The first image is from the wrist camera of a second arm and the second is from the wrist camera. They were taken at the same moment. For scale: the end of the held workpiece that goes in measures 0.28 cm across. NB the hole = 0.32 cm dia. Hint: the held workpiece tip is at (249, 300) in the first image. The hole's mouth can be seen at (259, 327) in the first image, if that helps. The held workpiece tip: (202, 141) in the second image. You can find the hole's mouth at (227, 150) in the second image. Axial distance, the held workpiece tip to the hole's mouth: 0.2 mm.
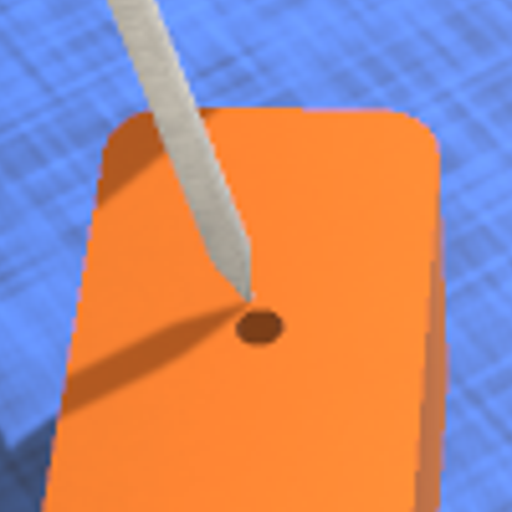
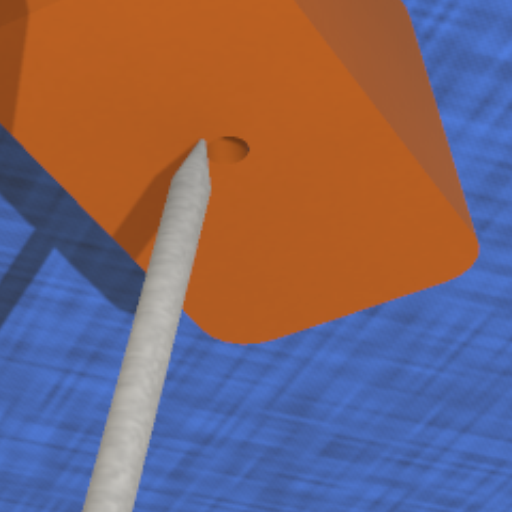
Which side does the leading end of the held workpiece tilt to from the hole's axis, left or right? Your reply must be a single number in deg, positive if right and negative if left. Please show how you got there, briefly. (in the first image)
Leading end at (249, 300)
20 mm back along its center line: (156, 65)
If it were straight, that would be at (228, 95)
The difference has a component of 69.1 px left
At about 15.85 px/mm, that's 69.1 / 15.85 = 4.4 mm
Its back end leans asin(4.4 / 20) = 13° that way, so its leading end points right
Answer: 13

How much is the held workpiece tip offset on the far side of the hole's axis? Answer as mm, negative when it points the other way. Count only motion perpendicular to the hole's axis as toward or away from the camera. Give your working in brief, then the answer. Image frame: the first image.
The first image: leading end at (249, 300), hole at (259, 327)
The second image: leading end at (202, 141), hole at (227, 150)
Let g be the gap along the axis, d the offset away from the first image's camera, and s the offset to the right in the first image
s ≈ -0.5 mm
In the first image it looks 1.9 mm out along the axis: 0.64 g + 0.77 d = 1.9
In the second image it looks -0.9 mm out along the axis: 0.78 g - 0.53 d - 0.32 s = -0.9
Solving: g = 0.2 mm, d = 2.3 mm
Answer: 2.3

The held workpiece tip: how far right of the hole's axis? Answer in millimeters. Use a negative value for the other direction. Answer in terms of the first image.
-0.5

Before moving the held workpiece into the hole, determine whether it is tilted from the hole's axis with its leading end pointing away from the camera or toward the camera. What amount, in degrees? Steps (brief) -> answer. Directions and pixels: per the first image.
Leading end at (249, 300)
20 mm back along its center line: (156, 65)
If it were straight, that would be at (228, 95)
The difference has a component of 48.4 px away from the camera
At about 11.24 px/mm, that's 48.4 / 11.24 = 4.3 mm
Its back end leans asin(4.3 / 20) = 12° that way, so its leading end points toward the camera
Answer: Toward, 12 degrees

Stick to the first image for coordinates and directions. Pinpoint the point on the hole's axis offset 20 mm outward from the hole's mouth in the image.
(239, 123)

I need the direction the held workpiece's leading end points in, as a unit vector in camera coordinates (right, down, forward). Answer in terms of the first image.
[0.23, 0.81, 0.54]

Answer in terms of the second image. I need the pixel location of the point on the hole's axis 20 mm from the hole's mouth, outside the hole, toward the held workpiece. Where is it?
(268, 401)

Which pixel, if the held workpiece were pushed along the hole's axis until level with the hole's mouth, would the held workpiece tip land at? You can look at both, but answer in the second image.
(202, 138)

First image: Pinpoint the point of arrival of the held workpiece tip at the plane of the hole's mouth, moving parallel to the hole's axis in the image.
(249, 302)
